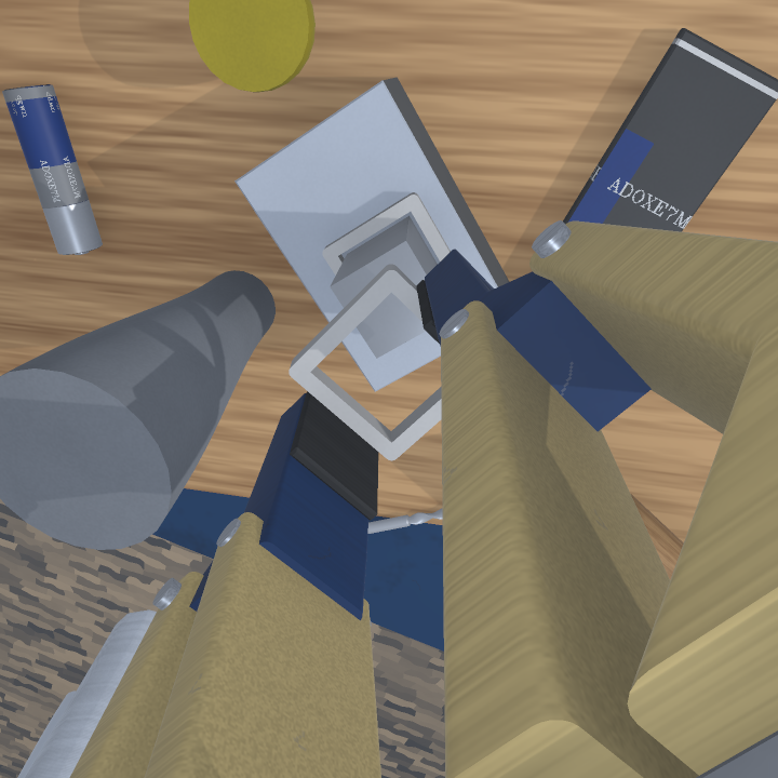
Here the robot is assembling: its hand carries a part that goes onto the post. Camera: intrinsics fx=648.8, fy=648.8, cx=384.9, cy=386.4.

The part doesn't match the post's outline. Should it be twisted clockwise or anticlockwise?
clockwise
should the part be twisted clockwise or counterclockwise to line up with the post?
clockwise
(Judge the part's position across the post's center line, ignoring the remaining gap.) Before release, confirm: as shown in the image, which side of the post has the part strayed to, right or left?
Right
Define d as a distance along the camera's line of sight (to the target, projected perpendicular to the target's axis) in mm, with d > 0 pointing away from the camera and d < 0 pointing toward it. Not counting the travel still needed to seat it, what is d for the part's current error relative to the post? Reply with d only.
7.6
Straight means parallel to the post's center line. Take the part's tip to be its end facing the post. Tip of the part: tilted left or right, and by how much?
Left by 4°
